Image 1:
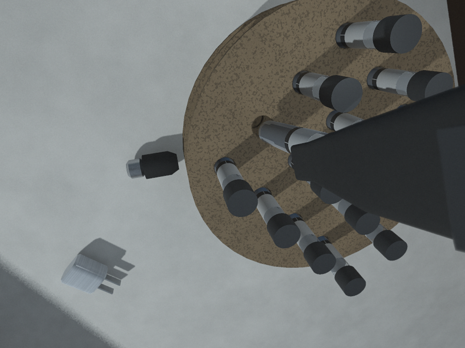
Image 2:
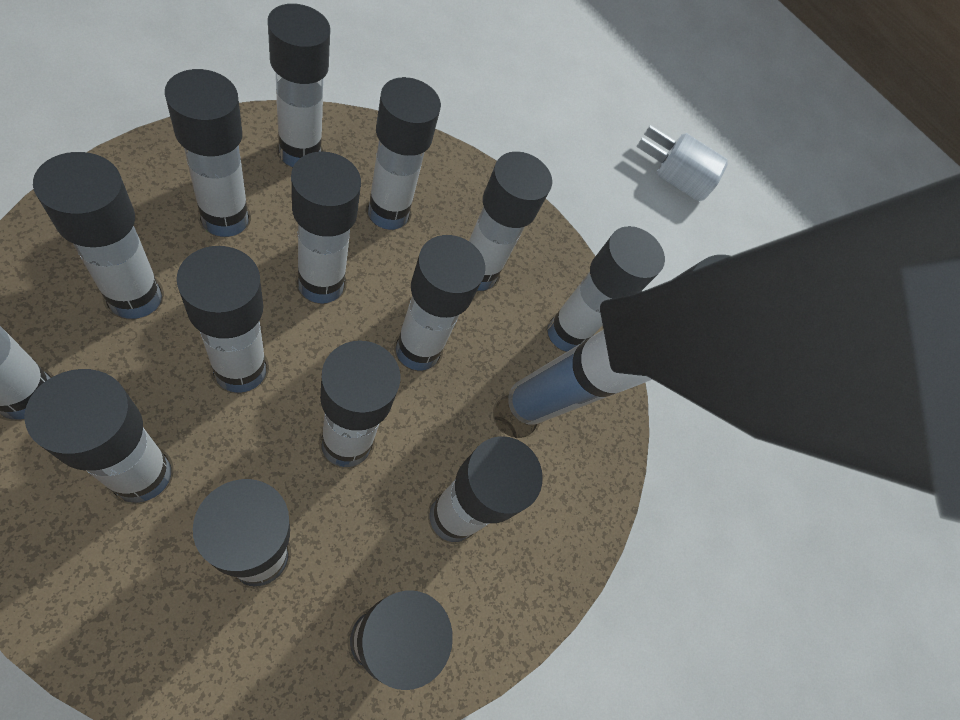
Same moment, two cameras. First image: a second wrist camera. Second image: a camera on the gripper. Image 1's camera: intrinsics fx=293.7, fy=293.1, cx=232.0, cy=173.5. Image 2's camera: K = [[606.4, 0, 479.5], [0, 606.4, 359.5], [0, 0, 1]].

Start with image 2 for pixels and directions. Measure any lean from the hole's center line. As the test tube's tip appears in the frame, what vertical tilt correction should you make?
Tip tilted down
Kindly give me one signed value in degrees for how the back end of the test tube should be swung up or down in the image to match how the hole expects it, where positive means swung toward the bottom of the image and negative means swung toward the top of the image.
-9°
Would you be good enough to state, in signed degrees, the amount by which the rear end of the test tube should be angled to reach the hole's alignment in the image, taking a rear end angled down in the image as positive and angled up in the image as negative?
-9°
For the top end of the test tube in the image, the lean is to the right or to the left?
right
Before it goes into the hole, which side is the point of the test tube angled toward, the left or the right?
It's angled toward the left.
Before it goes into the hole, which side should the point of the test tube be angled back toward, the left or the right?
It should be angled back toward the right.
